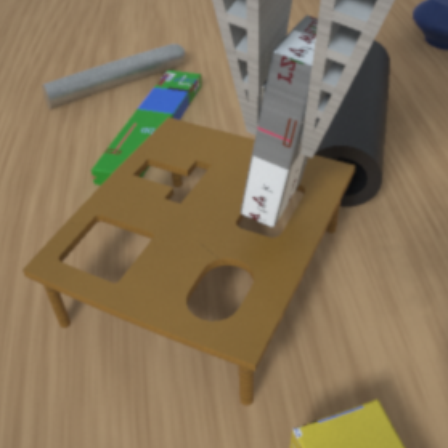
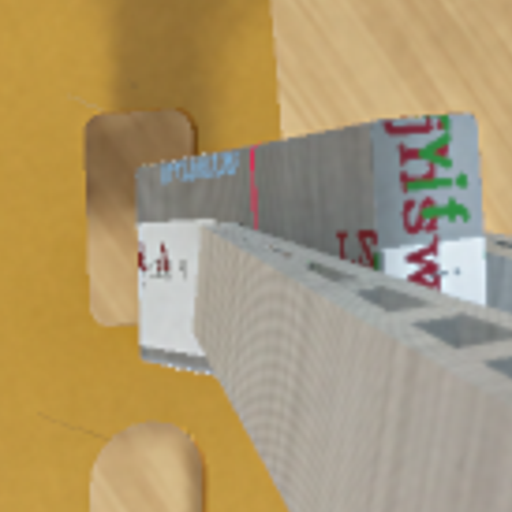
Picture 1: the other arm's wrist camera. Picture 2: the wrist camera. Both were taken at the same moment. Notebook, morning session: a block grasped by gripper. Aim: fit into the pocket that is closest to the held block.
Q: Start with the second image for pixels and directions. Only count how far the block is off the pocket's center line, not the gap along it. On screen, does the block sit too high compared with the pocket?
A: No
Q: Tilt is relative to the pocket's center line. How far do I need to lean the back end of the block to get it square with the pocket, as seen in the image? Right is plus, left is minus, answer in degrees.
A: -9°
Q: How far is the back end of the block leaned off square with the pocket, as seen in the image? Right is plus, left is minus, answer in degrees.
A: 9°
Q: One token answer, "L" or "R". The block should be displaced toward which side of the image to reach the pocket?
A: L
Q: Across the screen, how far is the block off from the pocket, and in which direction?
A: 2.5 mm to the right
